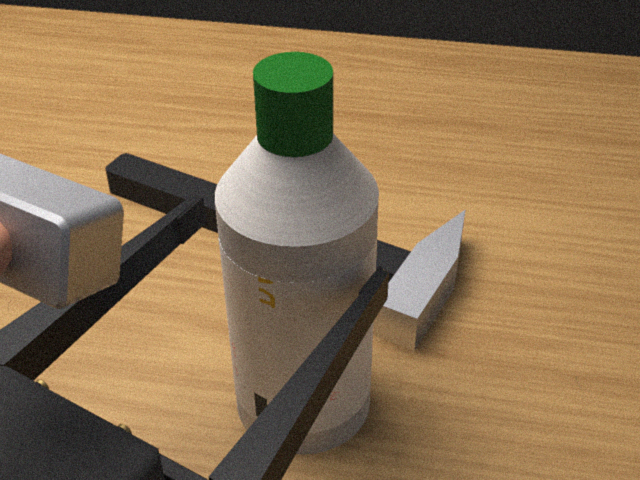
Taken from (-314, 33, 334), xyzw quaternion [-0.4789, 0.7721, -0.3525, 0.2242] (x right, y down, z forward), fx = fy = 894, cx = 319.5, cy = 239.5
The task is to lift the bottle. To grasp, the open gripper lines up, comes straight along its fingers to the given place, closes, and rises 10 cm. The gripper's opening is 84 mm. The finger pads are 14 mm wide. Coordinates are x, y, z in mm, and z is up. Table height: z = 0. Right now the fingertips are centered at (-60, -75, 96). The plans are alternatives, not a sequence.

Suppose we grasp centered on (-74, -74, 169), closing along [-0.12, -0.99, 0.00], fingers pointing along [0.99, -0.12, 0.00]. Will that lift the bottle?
No

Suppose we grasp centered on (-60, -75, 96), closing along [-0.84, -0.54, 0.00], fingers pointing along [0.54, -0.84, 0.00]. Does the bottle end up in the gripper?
Yes

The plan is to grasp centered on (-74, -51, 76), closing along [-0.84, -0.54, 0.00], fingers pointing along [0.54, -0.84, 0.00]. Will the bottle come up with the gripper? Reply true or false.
false

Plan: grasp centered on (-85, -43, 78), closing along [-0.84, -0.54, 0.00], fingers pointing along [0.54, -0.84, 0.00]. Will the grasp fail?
Yes

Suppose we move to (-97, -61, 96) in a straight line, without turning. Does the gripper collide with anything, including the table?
No.

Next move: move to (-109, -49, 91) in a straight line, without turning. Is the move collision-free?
Yes

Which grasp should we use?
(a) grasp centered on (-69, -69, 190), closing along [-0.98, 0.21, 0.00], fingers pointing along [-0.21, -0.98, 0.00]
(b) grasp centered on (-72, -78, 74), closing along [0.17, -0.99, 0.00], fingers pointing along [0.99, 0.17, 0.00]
(b)

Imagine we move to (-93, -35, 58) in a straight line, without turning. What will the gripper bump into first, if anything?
Nothing

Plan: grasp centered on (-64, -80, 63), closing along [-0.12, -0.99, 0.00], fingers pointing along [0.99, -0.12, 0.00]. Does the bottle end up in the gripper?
Yes.

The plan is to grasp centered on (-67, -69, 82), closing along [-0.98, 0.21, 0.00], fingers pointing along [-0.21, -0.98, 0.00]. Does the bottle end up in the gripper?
Yes

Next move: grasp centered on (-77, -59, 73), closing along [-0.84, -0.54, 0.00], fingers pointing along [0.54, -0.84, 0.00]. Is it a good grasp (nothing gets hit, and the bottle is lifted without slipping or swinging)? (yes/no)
no

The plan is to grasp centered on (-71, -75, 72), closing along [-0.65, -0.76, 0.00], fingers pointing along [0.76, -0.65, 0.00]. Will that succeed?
Yes

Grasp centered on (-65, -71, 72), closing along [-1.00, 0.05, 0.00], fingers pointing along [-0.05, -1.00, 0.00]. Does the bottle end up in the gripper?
Yes.
